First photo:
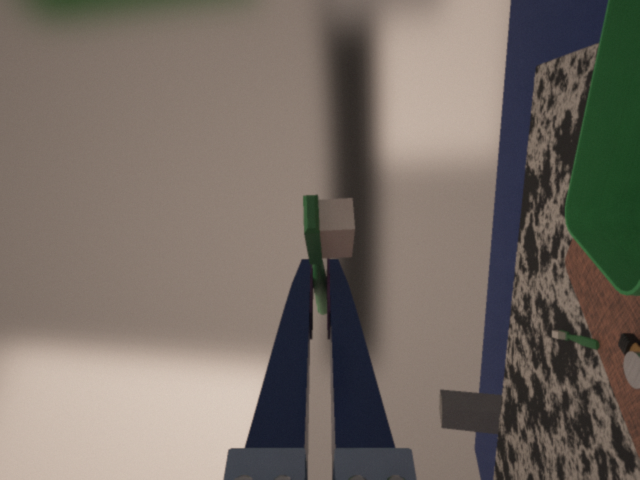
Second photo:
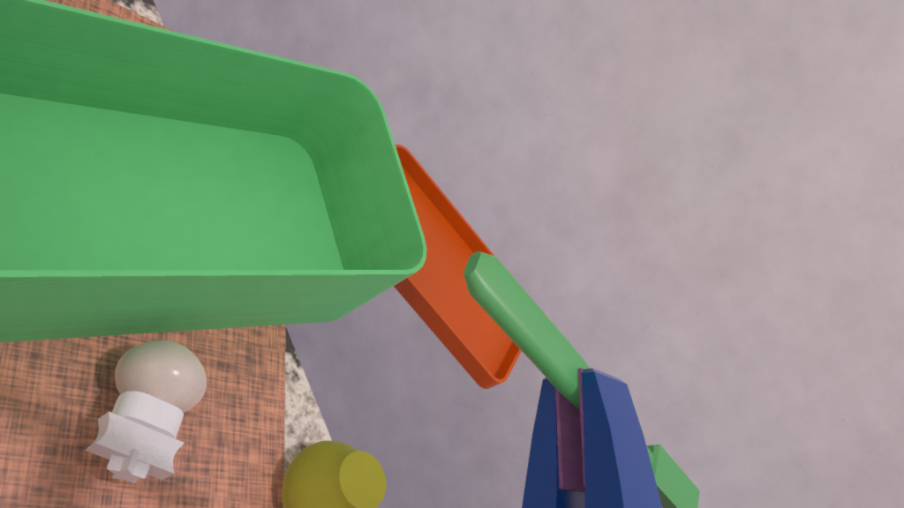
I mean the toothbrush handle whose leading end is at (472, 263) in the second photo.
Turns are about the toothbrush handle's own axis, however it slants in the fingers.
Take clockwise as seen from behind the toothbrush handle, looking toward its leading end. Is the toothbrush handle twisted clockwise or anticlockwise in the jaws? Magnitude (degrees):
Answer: anticlockwise, 2°
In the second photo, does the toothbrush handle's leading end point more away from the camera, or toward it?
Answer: toward
